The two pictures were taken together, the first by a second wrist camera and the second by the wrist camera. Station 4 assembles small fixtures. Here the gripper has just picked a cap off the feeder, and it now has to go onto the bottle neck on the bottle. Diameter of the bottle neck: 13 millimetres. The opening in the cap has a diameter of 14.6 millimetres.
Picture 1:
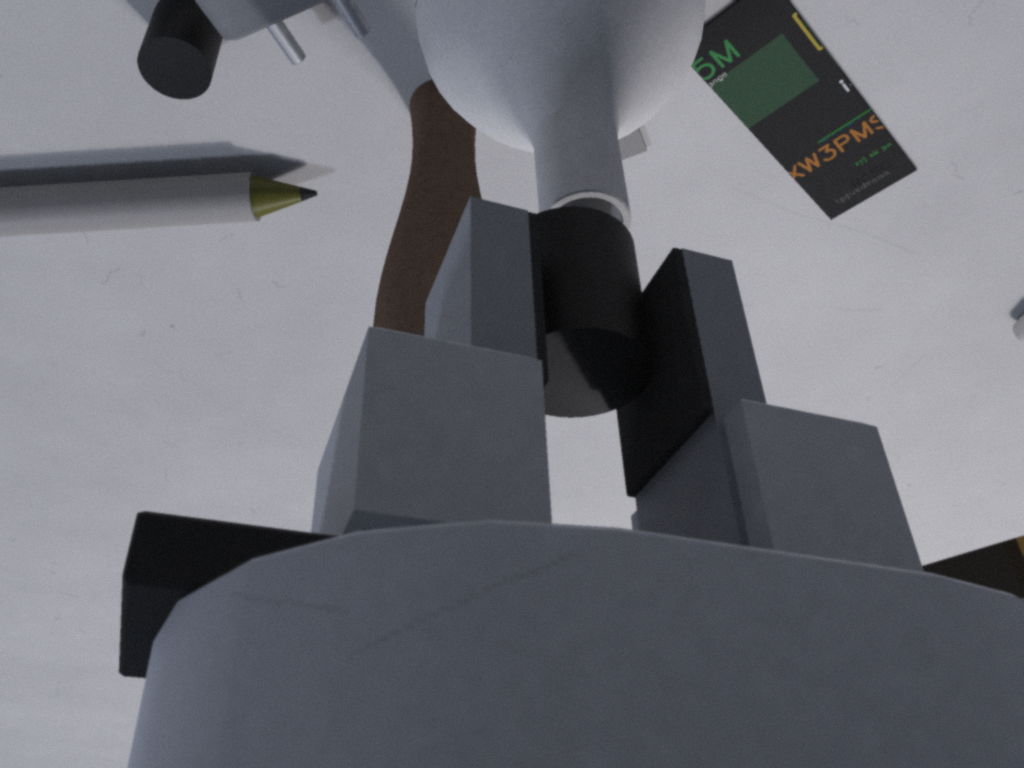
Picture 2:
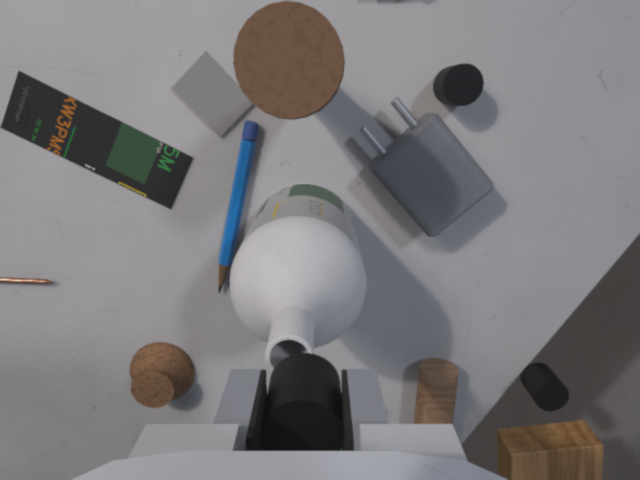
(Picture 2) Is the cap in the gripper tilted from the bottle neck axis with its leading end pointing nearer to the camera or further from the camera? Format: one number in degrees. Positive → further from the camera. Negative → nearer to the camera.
1
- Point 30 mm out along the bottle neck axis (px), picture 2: [280, 431]
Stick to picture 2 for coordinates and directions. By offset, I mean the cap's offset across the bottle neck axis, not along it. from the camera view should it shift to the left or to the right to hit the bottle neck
to the left
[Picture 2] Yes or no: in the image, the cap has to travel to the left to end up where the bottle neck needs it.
Yes
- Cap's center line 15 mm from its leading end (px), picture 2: [302, 421]
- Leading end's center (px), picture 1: [567, 254]
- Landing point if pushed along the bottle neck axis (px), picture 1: [562, 207]
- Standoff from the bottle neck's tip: 9.2 mm
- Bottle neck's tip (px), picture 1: [585, 225]
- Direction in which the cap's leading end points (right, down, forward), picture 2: [0.00, -0.27, 0.96]
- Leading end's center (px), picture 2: [304, 384]
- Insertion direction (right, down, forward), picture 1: [-0.03, -0.80, 0.60]
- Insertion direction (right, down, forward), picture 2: [0.00, -0.28, 0.96]
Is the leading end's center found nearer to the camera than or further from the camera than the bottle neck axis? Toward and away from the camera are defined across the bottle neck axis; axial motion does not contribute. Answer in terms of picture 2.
Further
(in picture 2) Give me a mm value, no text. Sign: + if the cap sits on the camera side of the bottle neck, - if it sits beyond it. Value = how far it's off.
-1.7
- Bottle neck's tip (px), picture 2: [289, 357]
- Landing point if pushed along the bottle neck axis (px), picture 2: [306, 364]
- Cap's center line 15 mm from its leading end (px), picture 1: [575, 342]
